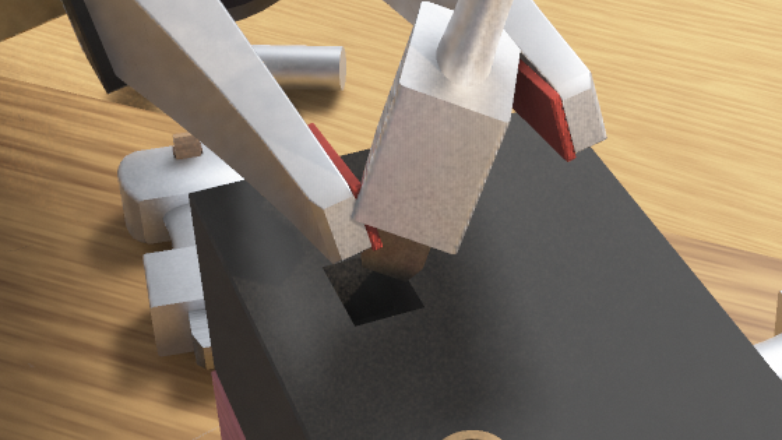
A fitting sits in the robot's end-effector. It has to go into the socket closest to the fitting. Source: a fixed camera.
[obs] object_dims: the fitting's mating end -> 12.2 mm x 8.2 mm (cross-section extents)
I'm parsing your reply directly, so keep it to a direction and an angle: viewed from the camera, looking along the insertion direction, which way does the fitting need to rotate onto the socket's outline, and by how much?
counterclockwise 28°

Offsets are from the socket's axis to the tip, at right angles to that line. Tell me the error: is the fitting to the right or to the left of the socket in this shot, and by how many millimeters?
To the right, 2.3 millimeters

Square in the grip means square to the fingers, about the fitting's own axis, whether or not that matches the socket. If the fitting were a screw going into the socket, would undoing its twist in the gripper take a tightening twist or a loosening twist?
It would take a loosening twist of 31 degrees.

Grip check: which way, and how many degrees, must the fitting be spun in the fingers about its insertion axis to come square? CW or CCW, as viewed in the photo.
CCW 31°

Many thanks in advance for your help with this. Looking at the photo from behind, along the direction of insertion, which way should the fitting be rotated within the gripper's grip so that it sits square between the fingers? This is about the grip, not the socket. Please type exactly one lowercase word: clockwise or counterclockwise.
counterclockwise

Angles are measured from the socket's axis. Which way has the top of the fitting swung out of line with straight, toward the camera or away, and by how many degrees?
Away from the camera, 6°

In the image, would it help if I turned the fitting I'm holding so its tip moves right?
Yes

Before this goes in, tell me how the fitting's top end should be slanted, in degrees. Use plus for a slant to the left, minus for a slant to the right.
+21°

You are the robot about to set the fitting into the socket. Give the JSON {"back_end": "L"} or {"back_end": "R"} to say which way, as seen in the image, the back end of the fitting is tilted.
{"back_end": "R"}

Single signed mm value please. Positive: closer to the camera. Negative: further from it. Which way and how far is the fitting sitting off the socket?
9.0

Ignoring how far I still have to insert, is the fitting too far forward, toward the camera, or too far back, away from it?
It's too far forward.

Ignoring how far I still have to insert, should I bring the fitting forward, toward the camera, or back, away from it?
I should bring it back.
